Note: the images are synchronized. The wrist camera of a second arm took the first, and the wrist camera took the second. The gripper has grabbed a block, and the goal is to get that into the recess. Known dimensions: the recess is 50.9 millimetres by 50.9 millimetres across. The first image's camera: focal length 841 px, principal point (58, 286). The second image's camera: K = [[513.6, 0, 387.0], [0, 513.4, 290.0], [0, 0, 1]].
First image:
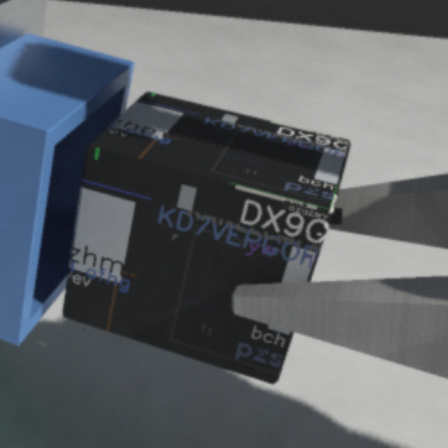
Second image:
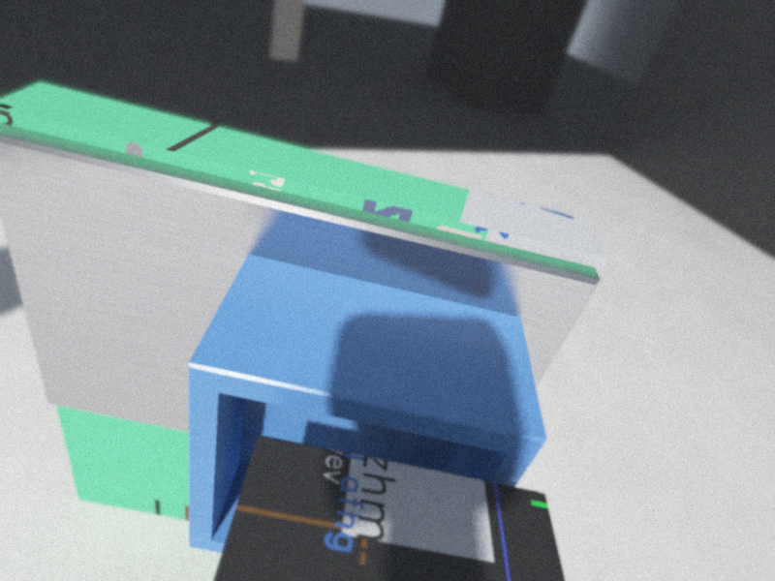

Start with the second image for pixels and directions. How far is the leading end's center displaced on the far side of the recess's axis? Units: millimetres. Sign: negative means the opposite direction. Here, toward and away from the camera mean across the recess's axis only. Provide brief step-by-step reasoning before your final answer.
The second image: leading end at (371, 537), recess at (340, 502)
The first image: leading end at (103, 199), recess at (79, 199)
Let g be the gap along the axis, d the offset away from the second image's camera, and s the offset to the right in the second image
s ≈ 6.9 mm
In the second image it looks 5.3 mm out along the axis: 0.86 g + 0.51 d - 0.02 s = 5.3
In the first image it looks -2.0 mm across the axis (down is positive): 0.81 d - 0.58 s = -2.0
Solving: g = 4.9 mm, d = 2.5 mm
Answer: +2.5
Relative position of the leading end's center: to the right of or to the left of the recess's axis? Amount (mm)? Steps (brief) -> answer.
Leading end at (371, 537), recess at (340, 502)
Gap along the axis ≈ 4.9 mm
Pushed straight in, it lands at (373, 513)
Its miss has a component of 34.3 px to the right
Scale that way ≈ 4.94 px/mm
Offset = 34.3 / 4.94 = 6.9 mm
Answer: 6.9 mm right
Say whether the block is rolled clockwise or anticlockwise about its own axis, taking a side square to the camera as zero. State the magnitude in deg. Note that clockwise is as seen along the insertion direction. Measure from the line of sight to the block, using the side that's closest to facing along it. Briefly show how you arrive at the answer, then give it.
Across its leading end, its midline runs from (249, 514) to (487, 558)
Square to the camera, that would run from (249, 528) to (493, 546)
So it's rolled about 11° clockwise
Answer: 11 deg clockwise
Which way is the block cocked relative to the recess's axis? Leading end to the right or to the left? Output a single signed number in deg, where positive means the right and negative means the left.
-2
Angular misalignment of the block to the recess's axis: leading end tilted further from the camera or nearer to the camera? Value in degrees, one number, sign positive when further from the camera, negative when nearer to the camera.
+1
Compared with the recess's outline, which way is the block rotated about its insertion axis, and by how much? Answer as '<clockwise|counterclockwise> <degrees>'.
clockwise 2
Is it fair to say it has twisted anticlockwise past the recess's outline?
No
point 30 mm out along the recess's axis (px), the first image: (183, 232)
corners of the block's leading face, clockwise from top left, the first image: (86, 146), (142, 94), (116, 240), (62, 312)
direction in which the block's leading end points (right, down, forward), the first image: [-0.92, -0.29, 0.26]
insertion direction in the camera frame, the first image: [-0.91, -0.32, 0.26]
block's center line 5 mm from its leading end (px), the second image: (369, 562)
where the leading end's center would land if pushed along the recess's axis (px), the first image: (87, 194)
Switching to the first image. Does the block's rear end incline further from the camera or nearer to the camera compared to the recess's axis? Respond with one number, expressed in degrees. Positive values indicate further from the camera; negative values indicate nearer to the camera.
0
